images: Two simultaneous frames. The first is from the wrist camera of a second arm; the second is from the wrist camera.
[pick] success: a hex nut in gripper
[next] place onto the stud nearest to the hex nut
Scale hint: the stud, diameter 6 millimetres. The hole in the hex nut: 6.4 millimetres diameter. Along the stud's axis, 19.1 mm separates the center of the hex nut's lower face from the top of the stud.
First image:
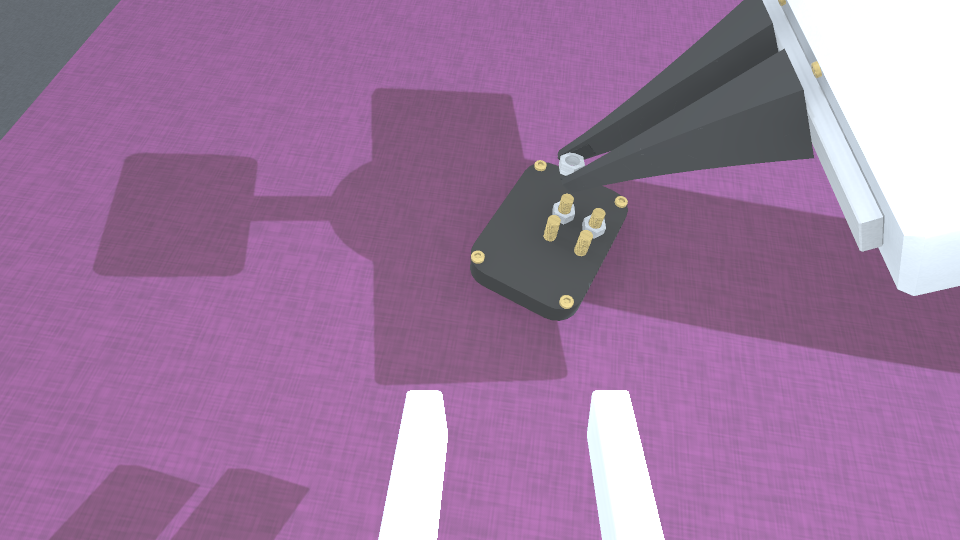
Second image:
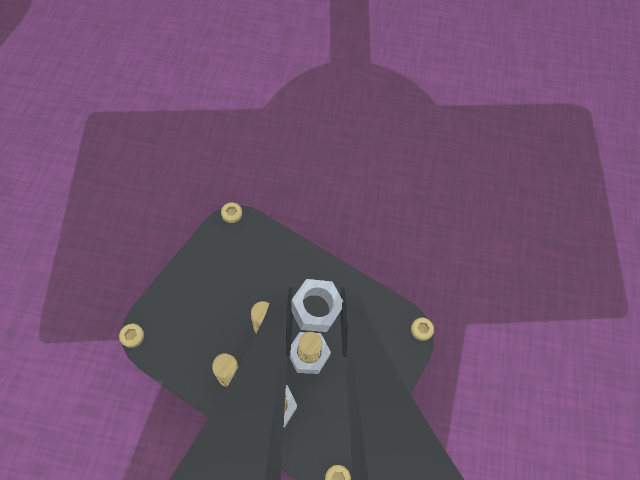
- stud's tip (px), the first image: x=567, y=198
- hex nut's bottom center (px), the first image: x=570, y=169
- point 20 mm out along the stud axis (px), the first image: x=576, y=168
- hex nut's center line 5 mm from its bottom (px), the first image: x=572, y=160
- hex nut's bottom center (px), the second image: x=314, y=309
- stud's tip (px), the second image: x=310, y=343
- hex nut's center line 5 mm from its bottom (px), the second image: x=318, y=302
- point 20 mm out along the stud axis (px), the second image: x=314, y=319
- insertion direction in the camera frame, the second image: [-0.05, 0.42, 0.90]
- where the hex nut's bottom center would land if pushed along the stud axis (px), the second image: x=311, y=333
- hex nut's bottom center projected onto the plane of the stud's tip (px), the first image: x=562, y=198
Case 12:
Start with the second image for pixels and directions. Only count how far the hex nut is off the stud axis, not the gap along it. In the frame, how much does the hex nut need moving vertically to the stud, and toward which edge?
2.5 mm, toward the bottom edge
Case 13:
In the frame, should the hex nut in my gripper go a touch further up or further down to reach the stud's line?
down
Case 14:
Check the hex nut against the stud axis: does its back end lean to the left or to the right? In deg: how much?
right, 6.3 deg
